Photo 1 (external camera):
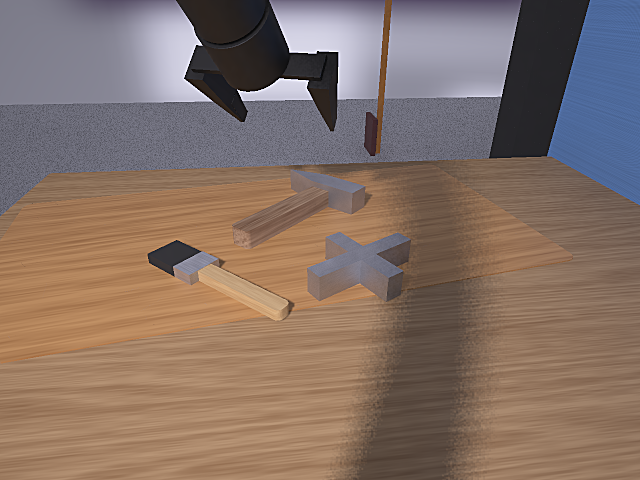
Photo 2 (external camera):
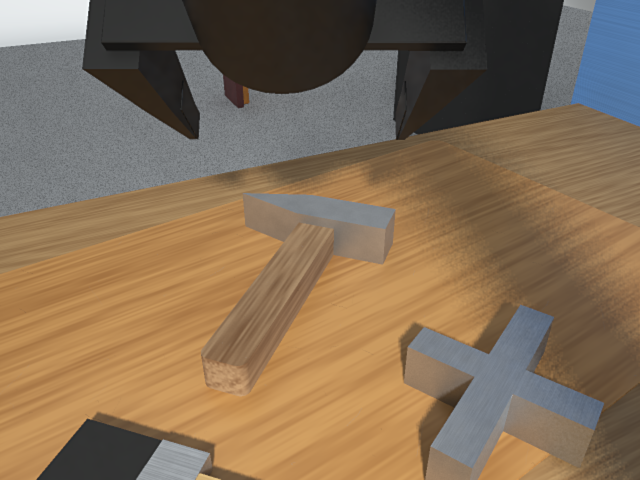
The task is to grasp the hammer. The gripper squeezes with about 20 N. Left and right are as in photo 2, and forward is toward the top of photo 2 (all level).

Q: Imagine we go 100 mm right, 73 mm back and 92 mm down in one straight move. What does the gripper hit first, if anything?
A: Nothing
